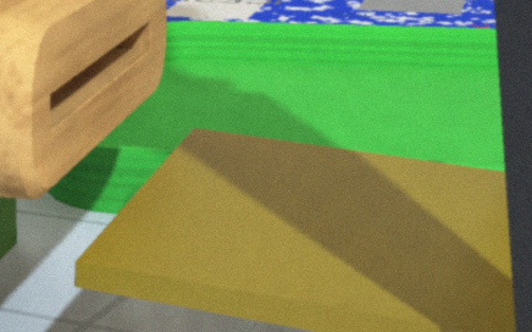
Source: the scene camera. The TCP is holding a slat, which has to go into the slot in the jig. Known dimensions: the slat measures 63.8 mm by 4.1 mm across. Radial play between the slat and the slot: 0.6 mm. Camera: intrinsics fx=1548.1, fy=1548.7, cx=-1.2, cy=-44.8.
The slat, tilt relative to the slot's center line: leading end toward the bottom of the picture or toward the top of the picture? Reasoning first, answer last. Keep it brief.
Leading end at (140, 198)
50 mm back along its center line: (453, 248)
If it were straight, that would be at (456, 223)
The difference has a component of 25.0 px toward the bottom of the picture
At about 6.6 px/mm, that's 25.0 / 6.6 = 3.8 mm
Its rear end leans asin(3.8 / 50) = 4° that way, so its leading end points toward the top of the picture
So: up
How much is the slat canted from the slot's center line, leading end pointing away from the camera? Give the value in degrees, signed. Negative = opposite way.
3
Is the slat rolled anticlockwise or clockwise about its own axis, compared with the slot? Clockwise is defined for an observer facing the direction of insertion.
anticlockwise
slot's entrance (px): (106, 69)
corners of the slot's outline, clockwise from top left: (50, 95), (150, 21), (150, 49), (50, 130)
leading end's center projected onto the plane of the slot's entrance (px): (101, 195)
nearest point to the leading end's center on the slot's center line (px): (145, 71)
